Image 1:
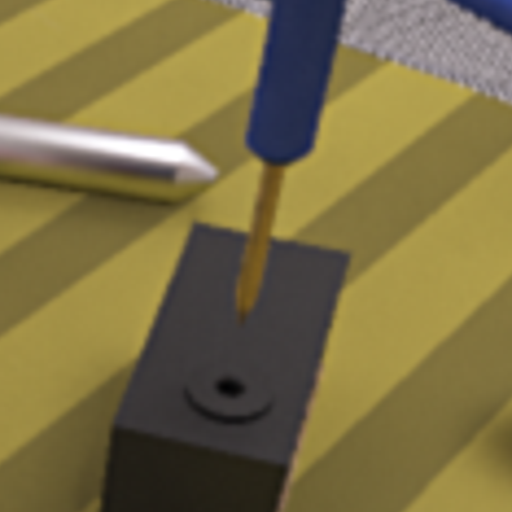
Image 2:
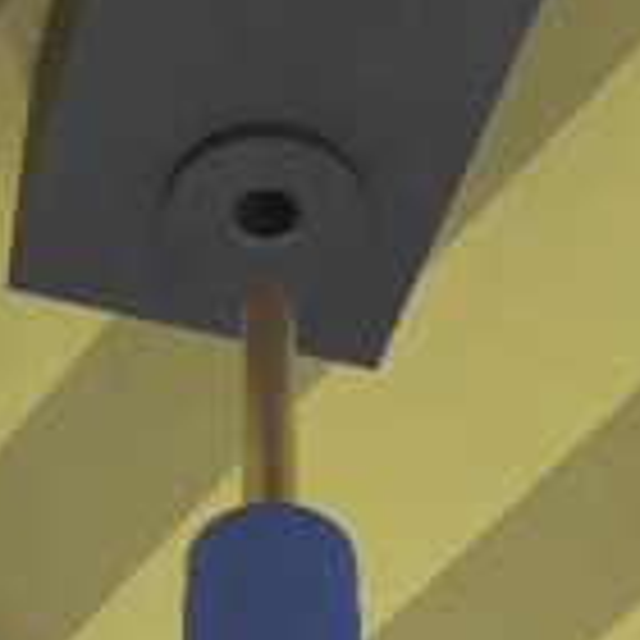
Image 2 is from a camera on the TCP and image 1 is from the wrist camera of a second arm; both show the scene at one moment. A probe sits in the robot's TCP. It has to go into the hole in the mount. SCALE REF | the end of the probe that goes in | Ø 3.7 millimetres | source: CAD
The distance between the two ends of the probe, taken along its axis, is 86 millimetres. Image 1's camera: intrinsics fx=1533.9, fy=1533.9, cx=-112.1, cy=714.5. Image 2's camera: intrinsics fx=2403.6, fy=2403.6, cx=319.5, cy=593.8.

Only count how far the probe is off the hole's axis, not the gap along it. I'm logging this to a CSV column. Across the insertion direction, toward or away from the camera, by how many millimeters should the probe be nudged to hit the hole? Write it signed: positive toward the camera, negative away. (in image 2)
-4.0

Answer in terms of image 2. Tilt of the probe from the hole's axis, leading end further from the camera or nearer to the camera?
further

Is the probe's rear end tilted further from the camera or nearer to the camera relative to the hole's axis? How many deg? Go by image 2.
nearer, 7 deg
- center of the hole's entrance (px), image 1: [230, 385]
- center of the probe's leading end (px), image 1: [240, 324]
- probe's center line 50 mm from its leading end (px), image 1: [303, 31]
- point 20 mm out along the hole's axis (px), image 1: [251, 292]
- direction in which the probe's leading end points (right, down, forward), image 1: [-0.02, 0.70, 0.72]
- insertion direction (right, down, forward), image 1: [0.01, 0.61, 0.79]
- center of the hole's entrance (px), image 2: [266, 219]
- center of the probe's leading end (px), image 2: [267, 270]
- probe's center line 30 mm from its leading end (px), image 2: [270, 541]
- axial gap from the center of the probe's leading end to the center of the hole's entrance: 10.3 mm
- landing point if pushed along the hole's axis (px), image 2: [269, 178]
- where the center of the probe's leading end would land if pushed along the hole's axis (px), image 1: [230, 371]

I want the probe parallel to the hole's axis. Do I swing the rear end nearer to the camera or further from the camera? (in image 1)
nearer

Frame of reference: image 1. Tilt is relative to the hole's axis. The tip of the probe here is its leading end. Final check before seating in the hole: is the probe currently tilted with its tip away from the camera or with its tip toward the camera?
It is tilted with its tip 7° toward the camera.

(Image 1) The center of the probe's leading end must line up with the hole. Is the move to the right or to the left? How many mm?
right, 0.6 mm

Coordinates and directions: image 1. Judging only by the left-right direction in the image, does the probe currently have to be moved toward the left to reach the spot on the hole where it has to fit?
No
